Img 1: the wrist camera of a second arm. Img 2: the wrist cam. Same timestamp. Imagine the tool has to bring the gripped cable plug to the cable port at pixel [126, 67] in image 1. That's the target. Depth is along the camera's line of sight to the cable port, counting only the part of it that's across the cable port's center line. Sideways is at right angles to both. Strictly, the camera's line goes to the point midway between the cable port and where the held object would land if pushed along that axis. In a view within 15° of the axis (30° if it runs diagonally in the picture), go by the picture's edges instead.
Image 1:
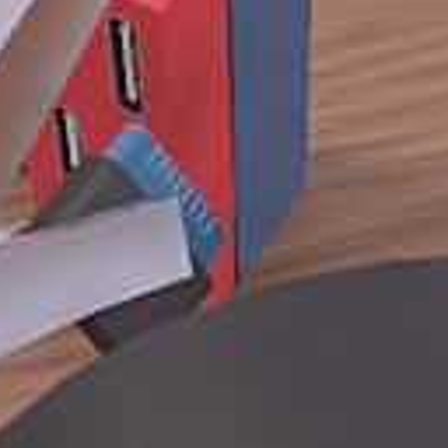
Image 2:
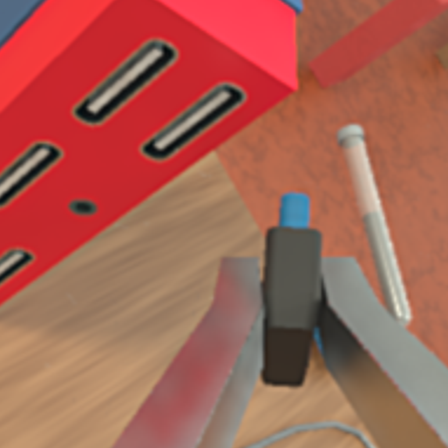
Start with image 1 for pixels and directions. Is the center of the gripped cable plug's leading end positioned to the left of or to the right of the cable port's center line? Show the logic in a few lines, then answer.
Leading end at (179, 181), cable port at (126, 67)
Gap along the axis ≈ 20.3 mm
Pushed straight in, it lands at (233, 105)
Its miss has a component of 108.6 px to the right
Scale that way ≈ 4.87 px/mm
Offset = 108.6 / 4.87 = 22.3 mm
Final answer: Right
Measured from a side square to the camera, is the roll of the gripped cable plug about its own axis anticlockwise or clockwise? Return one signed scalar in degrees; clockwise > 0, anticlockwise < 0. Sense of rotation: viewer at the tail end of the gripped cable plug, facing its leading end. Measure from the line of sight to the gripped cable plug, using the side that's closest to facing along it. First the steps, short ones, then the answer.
Across its leading end, its midline runs from (132, 122) to (225, 238)
Square to the camera, that would run from (117, 129) to (242, 233)
So it's rolled about 27° clockwise
Final answer: 27
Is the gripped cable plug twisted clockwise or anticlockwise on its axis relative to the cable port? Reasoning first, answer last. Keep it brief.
Across its leading end, its midline runs from (132, 122) to (225, 238)
Matched to the cable port, that would run from (174, 135) to (184, 223)
So it's rolled about 41° anticlockwise
Final answer: Anticlockwise
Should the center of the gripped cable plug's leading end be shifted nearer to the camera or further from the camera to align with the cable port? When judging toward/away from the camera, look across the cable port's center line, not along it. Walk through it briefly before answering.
Image 1: leading end at (179, 181), cable port at (126, 67)
Image 2: leading end at (291, 233), cable port at (191, 124)
Let g be the gap along the axis, d the offset away from image 1's camera, and s the offset to the right in image 1
s ≈ 22.3 mm
In image 1 it looks 10.2 mm out along the axis: 0.88 g + 0.48 d - 0.02 s = 10.2
In image 2 it looks 24.0 mm across the axis (right is positive): -0.88 d + 0.48 s = 24.0
Solving: g = 20.3 mm, d = -15.1 mm
Final answer: Further
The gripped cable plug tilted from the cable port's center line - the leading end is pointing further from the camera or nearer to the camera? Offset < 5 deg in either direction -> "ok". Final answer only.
ok
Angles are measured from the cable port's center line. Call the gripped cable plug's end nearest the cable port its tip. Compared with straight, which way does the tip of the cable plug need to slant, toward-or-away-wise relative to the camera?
Away from the camera
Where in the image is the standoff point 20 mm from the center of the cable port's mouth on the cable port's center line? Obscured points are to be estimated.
(71, 136)
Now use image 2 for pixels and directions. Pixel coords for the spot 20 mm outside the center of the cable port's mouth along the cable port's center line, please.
(187, 194)
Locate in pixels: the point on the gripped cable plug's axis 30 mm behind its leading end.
(286, 350)
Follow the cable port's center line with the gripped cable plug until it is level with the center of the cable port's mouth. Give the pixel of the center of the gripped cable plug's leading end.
(289, 163)
